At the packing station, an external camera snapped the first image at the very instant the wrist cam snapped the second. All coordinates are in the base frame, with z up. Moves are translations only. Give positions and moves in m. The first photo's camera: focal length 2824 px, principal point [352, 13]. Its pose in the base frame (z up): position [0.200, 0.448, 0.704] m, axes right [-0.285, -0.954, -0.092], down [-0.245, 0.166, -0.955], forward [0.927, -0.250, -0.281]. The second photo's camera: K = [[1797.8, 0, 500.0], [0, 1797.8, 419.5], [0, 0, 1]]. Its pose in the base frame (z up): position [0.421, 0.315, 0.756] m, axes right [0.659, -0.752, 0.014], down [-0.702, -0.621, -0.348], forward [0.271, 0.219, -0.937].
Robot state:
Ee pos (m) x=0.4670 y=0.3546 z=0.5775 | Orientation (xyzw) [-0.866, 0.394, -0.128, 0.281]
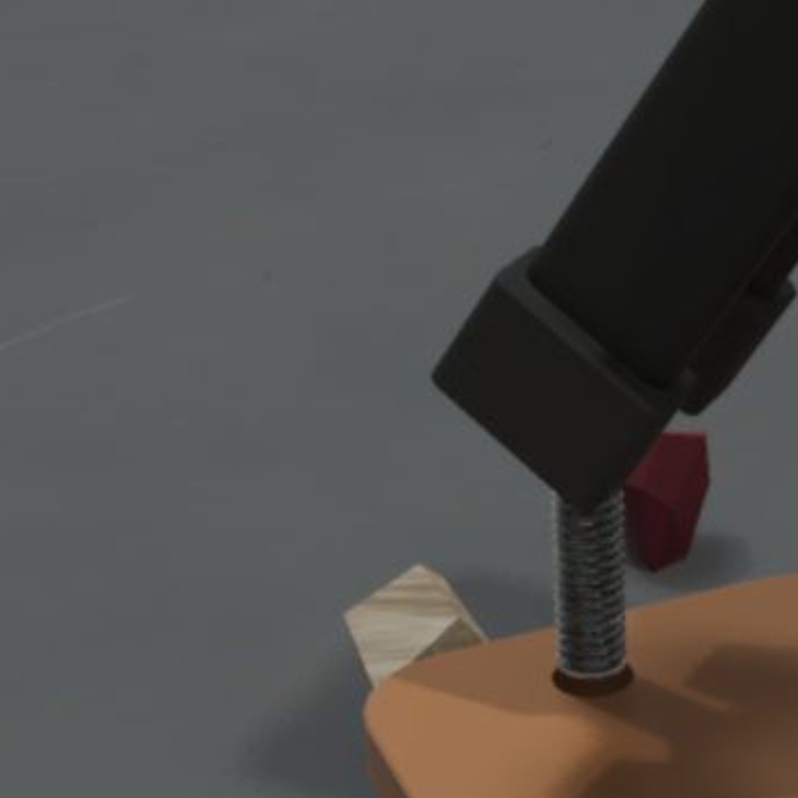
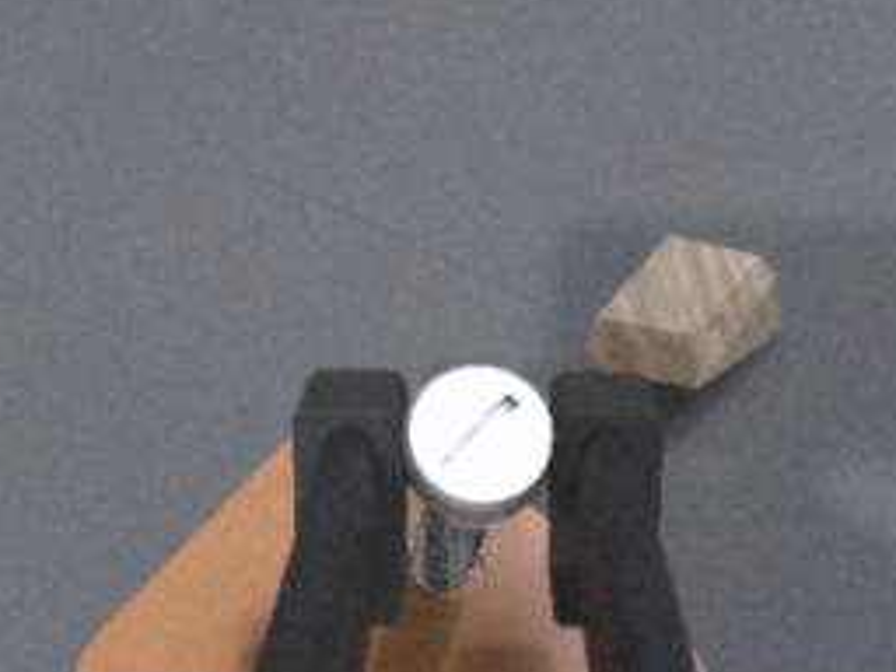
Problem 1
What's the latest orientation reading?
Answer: [-0.866, 0.394, -0.128, 0.281]
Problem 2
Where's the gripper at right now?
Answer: x=0.4670 y=0.3546 z=0.5775
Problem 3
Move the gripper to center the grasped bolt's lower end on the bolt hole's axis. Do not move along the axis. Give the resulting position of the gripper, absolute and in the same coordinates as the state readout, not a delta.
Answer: x=0.4676 y=0.3542 z=0.5775
